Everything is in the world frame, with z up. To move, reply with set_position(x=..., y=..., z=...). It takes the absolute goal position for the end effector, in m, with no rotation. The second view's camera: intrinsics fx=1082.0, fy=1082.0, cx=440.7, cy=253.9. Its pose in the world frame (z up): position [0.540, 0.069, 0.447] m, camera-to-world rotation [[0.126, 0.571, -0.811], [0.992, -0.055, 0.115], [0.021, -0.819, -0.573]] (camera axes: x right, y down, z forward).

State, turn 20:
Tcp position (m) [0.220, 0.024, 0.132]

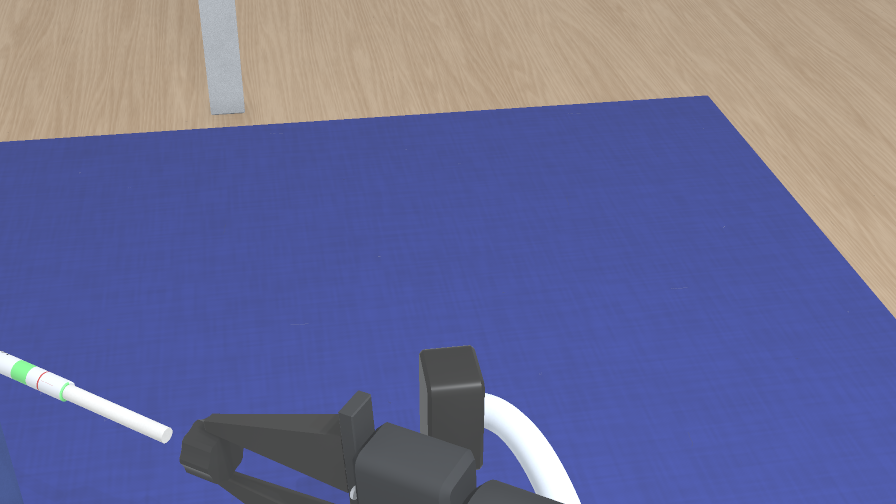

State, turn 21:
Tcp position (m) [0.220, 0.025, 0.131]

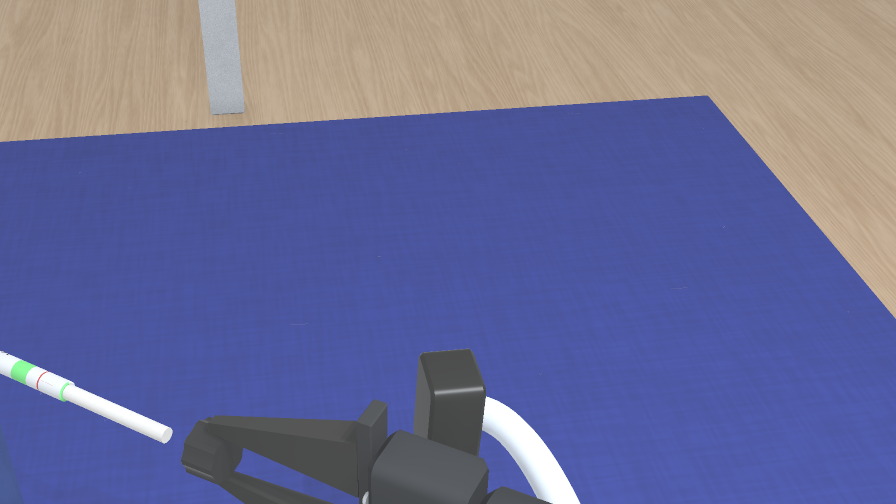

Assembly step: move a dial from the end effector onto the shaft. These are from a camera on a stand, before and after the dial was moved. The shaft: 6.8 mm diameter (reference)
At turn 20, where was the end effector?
[0.220, 0.024, 0.132]
